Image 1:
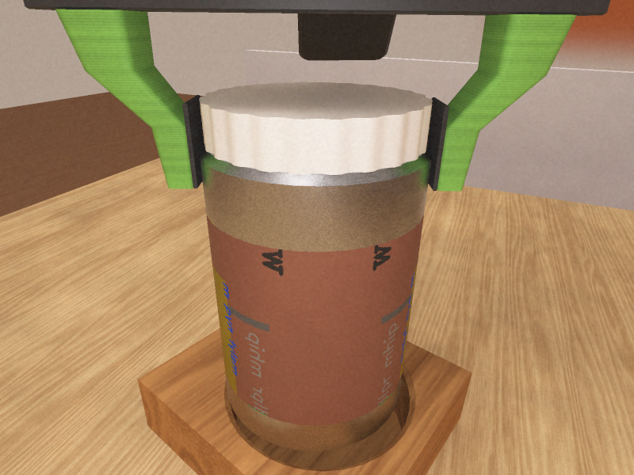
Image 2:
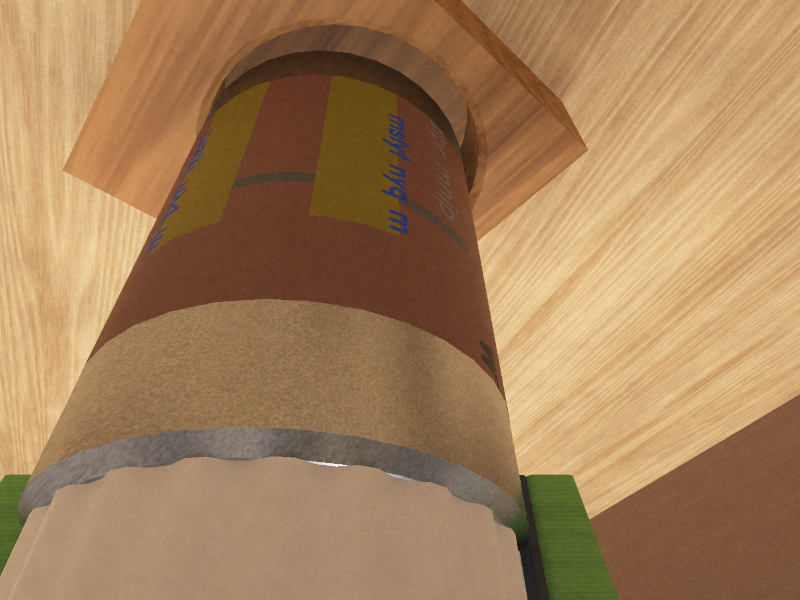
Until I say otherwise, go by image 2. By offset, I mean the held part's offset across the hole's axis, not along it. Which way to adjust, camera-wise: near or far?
Near.
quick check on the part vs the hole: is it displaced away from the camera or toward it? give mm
away from the camera, 1.0 mm
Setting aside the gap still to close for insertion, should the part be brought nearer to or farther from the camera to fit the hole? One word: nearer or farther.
nearer
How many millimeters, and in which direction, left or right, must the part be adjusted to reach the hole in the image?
2.5 mm, right
